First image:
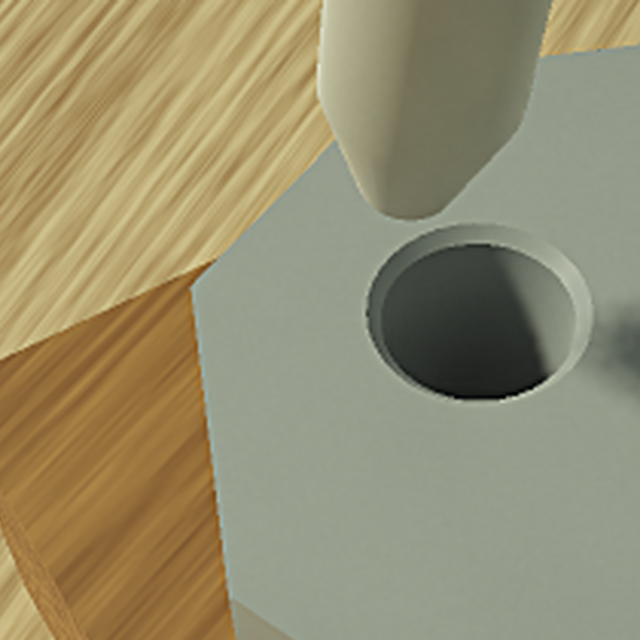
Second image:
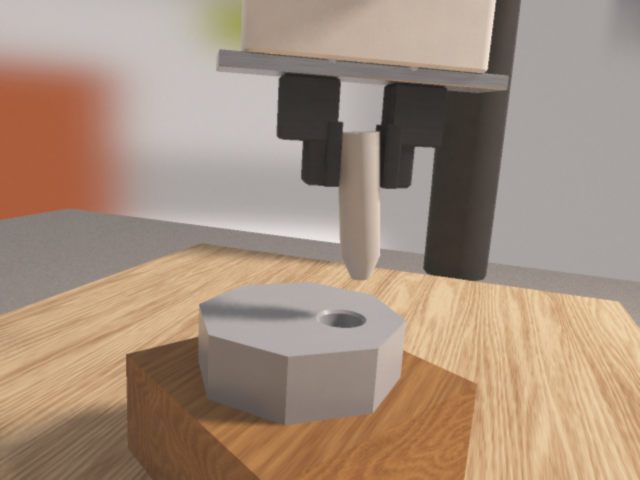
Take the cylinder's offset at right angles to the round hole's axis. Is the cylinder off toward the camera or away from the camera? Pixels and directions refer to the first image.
toward the camera
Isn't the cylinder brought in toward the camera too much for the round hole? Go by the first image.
Yes
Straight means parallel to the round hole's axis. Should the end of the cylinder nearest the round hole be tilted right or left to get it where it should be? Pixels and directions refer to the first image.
right
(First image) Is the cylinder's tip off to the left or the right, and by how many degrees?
The left, 6°
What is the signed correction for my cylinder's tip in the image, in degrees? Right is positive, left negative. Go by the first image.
6°
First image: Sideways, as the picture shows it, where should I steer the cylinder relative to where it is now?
Further right
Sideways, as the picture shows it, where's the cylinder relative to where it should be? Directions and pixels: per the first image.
Too far left
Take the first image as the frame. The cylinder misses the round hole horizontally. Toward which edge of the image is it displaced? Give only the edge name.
left
